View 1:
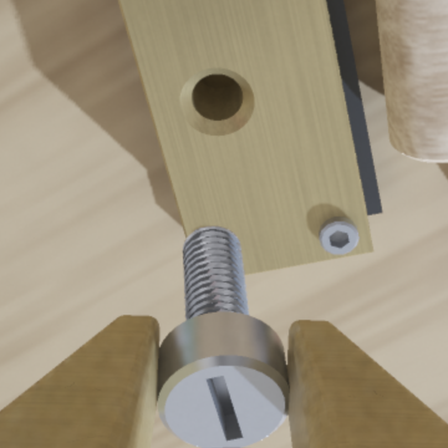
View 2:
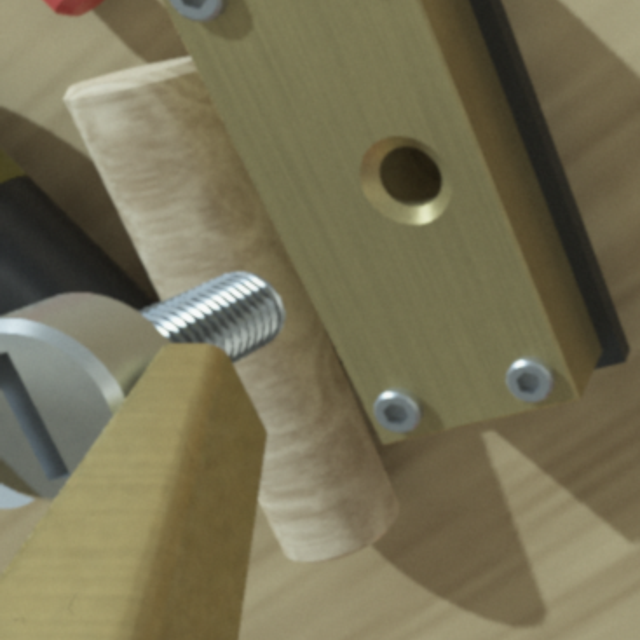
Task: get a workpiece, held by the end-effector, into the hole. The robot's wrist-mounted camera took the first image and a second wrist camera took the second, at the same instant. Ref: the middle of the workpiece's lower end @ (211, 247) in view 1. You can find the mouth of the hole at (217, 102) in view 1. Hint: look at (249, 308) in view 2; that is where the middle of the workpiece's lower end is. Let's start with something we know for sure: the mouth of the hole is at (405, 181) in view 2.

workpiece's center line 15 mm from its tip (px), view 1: (218, 324)
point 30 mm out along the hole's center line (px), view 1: (213, 192)
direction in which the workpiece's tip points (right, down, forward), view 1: [-0.06, -0.59, 0.80]
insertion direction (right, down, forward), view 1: [0.01, -0.50, 0.86]
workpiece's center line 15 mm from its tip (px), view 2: (151, 356)
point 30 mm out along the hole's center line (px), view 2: (312, 256)
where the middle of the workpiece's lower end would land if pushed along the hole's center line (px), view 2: (405, 181)
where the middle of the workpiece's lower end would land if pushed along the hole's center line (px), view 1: (217, 102)
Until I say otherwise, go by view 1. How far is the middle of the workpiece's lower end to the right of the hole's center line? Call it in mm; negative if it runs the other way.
0.0
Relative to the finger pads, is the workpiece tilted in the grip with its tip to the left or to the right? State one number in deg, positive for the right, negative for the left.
-4
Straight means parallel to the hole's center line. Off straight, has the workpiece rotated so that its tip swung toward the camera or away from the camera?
Toward the camera
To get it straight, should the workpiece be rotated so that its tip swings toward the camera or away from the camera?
Away from the camera
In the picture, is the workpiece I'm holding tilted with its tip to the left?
Yes
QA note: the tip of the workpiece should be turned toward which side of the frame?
Right
